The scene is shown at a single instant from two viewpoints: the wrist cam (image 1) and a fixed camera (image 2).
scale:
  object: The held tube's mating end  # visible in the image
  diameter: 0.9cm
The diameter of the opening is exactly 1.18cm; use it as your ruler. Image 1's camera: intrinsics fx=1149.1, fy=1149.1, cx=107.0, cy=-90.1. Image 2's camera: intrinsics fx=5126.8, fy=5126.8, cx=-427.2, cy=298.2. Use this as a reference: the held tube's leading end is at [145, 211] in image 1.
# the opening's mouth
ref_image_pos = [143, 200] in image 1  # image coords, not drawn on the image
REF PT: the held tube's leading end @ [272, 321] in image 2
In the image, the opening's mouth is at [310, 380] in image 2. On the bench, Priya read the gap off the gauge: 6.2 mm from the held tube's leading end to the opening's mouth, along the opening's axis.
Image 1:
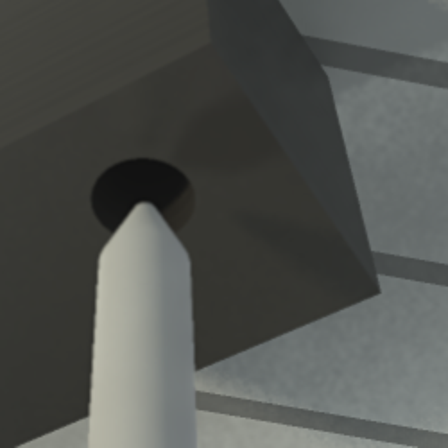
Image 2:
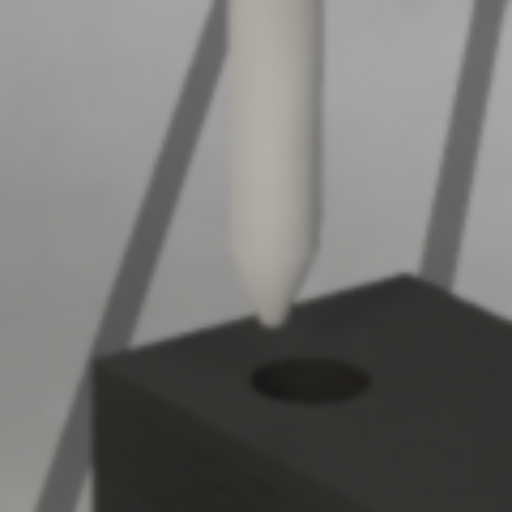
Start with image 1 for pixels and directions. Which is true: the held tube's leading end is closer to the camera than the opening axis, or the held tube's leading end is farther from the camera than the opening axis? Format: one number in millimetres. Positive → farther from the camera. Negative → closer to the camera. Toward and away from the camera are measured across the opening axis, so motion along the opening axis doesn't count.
-3.7
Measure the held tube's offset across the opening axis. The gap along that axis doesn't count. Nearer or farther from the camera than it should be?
nearer
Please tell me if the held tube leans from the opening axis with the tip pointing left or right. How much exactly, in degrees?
0 deg
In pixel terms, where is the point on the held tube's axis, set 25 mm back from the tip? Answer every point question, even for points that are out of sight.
[143, 404]
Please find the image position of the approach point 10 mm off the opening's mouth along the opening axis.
[142, 263]
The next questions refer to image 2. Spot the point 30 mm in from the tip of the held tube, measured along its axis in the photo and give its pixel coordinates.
[276, 28]
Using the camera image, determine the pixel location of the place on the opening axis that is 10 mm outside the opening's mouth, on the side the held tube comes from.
[311, 285]
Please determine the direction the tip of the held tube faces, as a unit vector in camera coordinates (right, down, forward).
[0.04, 0.93, 0.37]
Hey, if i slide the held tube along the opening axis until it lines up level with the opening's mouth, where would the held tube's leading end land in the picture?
[272, 380]
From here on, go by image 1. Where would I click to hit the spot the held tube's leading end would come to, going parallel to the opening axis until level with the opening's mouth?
[145, 174]
